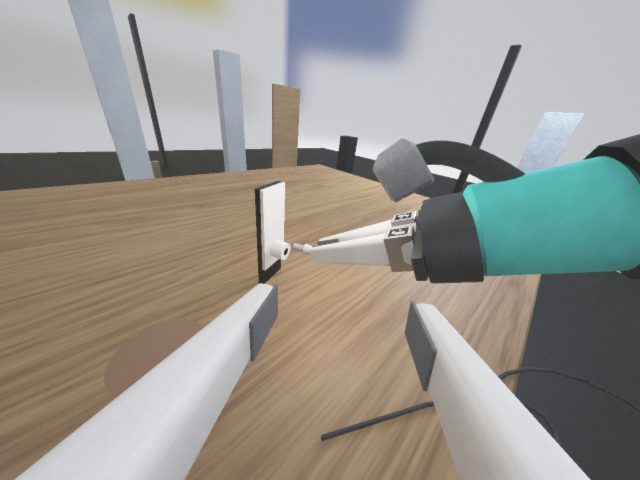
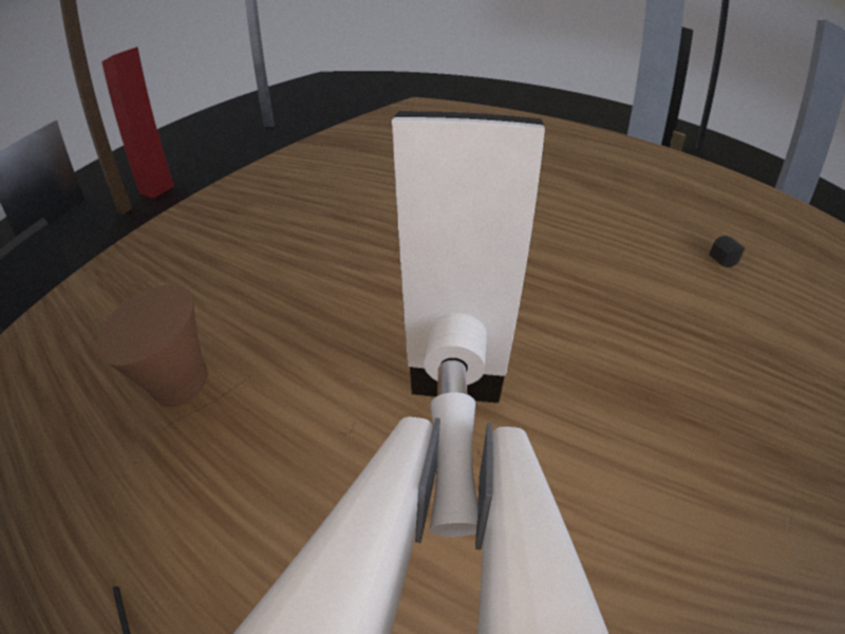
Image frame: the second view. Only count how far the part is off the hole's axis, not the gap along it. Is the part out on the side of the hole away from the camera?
No
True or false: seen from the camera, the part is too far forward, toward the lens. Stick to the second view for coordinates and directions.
True
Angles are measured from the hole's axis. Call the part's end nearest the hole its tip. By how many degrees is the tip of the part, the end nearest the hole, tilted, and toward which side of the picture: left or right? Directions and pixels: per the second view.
8° to the left
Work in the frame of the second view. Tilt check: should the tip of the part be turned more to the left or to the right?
right
